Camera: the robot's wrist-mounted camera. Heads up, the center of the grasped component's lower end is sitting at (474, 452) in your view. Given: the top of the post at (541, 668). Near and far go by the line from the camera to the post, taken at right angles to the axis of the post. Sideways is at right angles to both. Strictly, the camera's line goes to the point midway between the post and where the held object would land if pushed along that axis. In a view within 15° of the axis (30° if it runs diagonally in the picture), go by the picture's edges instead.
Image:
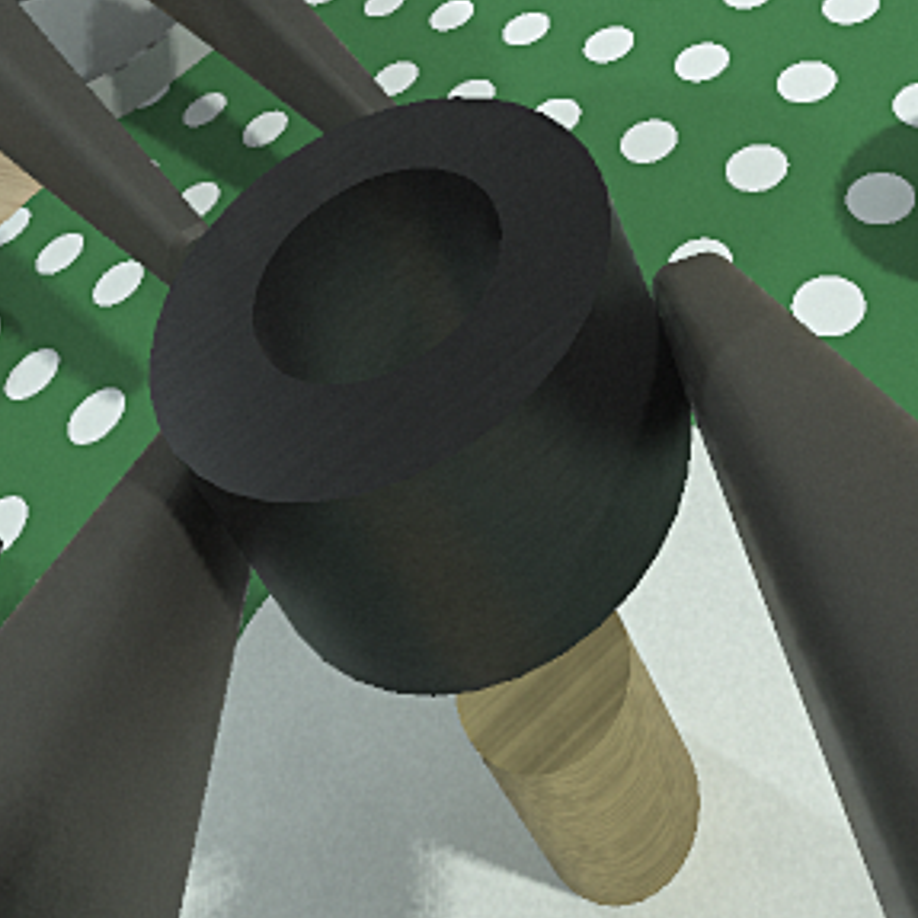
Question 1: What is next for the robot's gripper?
Shift the grasped component 4 mm left and 5 mm away from the camera. Then push it straight on.

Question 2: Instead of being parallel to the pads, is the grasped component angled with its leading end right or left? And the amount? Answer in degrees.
Right, 4°

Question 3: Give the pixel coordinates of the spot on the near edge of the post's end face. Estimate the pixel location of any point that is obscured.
(587, 754)

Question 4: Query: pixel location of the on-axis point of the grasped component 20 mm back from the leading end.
(381, 278)

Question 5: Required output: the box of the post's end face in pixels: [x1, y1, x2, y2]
[455, 573, 630, 775]

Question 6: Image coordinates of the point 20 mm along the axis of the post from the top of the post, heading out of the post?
(470, 543)

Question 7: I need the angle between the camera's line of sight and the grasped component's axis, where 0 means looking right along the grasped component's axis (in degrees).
41°

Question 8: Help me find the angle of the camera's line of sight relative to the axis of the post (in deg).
32°

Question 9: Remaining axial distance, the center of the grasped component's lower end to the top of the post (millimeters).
35 mm

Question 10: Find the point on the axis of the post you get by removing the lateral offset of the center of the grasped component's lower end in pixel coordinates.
(406, 433)

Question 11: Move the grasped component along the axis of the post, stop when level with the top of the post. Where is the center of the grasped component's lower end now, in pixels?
(604, 692)

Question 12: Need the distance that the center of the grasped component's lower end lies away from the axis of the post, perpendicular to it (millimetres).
7 mm
